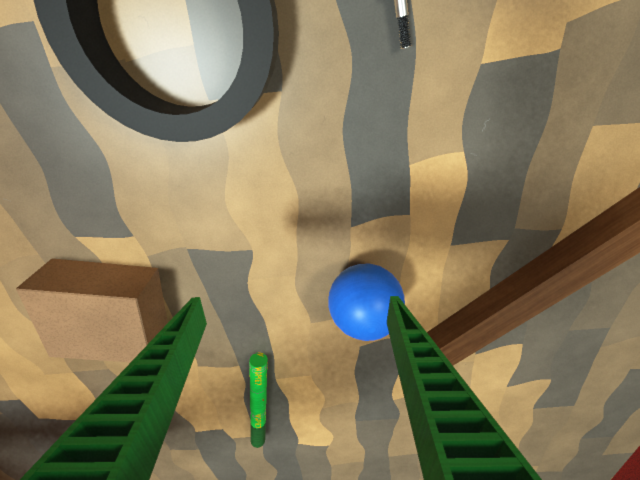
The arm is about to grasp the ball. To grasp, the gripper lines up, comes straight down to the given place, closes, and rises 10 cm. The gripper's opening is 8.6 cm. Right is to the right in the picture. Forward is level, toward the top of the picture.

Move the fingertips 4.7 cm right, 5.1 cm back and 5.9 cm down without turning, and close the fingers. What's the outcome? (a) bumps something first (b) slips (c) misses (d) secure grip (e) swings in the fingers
d
